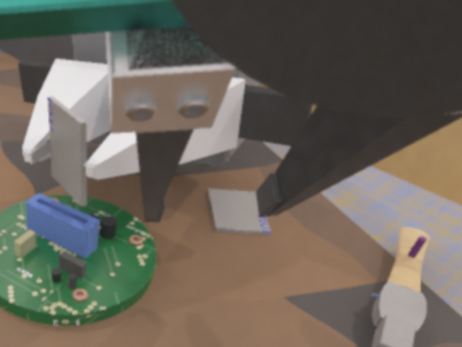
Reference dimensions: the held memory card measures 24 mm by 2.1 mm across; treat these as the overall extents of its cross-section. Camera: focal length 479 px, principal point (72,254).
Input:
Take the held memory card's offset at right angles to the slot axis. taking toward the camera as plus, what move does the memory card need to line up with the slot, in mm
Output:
-2.3 mm
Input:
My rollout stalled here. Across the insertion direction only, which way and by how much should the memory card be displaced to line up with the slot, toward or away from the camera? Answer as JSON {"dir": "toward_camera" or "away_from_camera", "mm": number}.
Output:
{"dir": "away_from_camera", "mm": 2.3}
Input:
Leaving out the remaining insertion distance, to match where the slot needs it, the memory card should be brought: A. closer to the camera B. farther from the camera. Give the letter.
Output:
B
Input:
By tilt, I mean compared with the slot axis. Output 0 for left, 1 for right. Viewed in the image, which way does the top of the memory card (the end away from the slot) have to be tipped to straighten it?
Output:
1
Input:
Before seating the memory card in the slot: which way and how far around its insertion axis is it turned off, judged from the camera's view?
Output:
clockwise 25.4°
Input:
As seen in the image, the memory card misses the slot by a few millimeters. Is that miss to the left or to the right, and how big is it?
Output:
To the right, 2.5 mm
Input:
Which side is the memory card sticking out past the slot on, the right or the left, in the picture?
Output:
right
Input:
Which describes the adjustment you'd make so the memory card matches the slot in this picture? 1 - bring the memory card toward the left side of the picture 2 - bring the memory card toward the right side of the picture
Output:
1
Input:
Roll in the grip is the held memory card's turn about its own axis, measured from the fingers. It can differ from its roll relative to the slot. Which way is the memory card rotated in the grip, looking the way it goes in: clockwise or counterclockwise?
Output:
clockwise
